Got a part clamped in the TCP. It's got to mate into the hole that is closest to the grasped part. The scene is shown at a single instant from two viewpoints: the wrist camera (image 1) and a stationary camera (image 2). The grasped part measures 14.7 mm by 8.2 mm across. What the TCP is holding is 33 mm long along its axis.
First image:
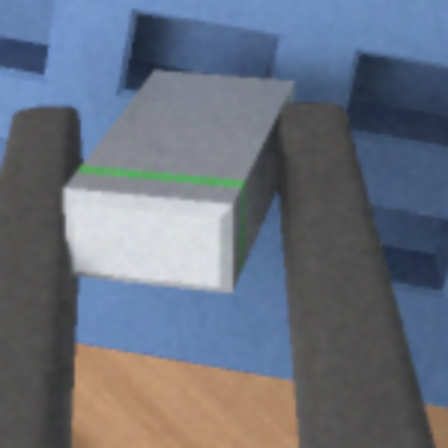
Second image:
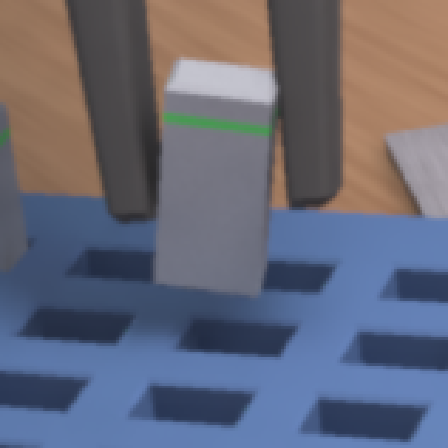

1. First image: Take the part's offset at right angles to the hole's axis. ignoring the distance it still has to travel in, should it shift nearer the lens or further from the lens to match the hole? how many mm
nearer the lens, 1 mm
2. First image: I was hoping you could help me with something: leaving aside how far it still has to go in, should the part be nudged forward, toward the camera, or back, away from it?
forward
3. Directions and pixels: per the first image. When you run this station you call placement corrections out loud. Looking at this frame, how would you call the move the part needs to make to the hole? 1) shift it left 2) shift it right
1
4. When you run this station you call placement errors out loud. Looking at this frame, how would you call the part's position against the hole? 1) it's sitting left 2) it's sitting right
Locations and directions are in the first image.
2
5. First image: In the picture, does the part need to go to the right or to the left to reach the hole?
It needs to go to the left.
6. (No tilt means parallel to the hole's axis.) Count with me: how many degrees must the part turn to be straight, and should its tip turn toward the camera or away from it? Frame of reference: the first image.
3.0 degrees, toward the camera.
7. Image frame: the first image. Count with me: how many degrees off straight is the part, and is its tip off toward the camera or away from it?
3.0 degrees, away from the camera.
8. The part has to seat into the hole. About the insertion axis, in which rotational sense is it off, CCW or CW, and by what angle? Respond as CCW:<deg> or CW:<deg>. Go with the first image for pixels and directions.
CCW:10.4
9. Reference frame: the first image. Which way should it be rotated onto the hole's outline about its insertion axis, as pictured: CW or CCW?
CW
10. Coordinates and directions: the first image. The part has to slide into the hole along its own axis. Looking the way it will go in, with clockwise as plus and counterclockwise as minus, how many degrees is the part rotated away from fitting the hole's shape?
-10.4°
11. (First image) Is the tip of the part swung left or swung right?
It's swung right.
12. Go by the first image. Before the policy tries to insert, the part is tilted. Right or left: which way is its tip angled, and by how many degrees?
Right, 10.8 degrees
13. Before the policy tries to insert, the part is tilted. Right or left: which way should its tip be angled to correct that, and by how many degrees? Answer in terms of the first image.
Left, 10.8 degrees
